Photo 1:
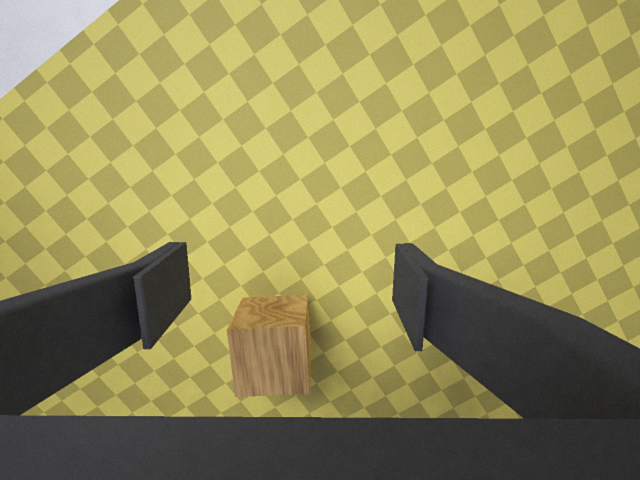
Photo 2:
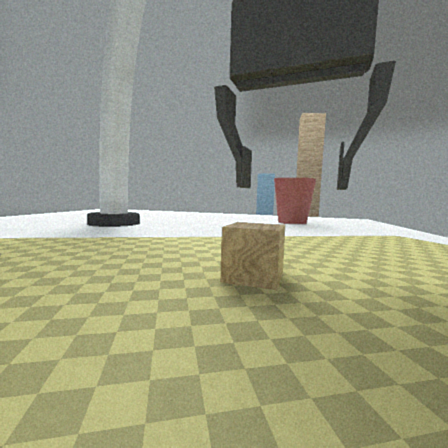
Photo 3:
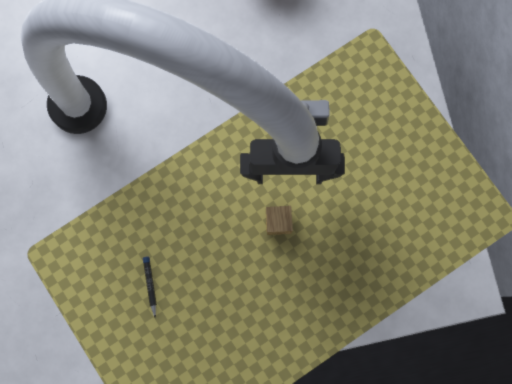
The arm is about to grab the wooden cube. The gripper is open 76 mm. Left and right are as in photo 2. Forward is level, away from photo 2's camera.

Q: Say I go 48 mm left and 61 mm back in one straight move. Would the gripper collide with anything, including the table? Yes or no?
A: No
